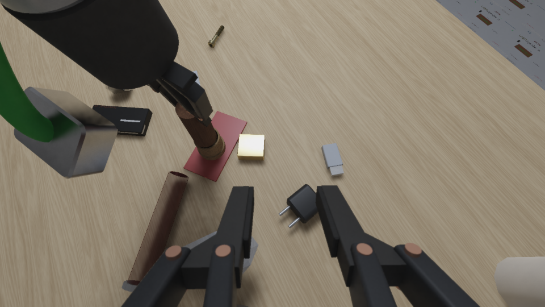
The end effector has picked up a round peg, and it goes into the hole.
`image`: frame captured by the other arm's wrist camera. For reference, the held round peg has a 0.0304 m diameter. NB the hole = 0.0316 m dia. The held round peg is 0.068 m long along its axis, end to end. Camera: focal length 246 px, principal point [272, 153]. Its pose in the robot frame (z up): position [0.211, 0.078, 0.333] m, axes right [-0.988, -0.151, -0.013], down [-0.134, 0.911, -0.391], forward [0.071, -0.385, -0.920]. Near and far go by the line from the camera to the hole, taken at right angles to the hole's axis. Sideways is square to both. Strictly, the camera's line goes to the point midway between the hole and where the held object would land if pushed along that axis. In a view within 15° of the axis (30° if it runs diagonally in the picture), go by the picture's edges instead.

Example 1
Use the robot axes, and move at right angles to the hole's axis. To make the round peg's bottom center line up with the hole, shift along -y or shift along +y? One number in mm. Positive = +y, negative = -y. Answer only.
-0.1
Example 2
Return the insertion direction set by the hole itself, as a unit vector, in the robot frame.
[0.00, 0.00, -1.00]
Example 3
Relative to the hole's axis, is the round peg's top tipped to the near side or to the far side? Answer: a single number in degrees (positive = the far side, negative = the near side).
2
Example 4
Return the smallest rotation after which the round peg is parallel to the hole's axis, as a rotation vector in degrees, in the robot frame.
[-2, 0, 0]
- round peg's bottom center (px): [205, 137]
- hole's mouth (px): [206, 137]
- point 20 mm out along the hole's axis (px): [202, 130]
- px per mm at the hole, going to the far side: 0.6
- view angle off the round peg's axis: 33 degrees
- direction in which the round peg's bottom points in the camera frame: [0.01, 0.43, 0.90]
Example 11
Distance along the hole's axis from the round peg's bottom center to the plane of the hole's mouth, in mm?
Hard to tell from this far: roughly 0 to 20 mm. A closer look would settle it.
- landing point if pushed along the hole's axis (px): [205, 137]
